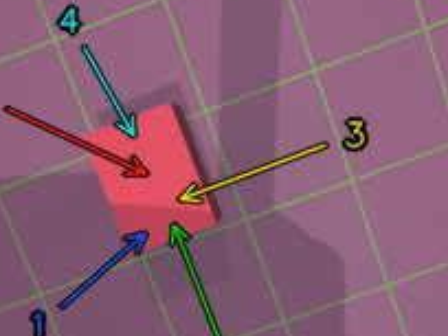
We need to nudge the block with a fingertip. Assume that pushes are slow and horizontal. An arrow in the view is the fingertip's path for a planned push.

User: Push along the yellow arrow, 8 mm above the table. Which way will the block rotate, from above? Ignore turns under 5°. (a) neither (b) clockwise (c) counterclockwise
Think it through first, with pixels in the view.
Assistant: The push goes from [325, 145] to [181, 199].
In the view, it goes mostly left.
The center of mass is at [156, 178].
The push's line passes below the center of mass.
Pushing left, below the center of mass, turns it clockwise.
Answer: b
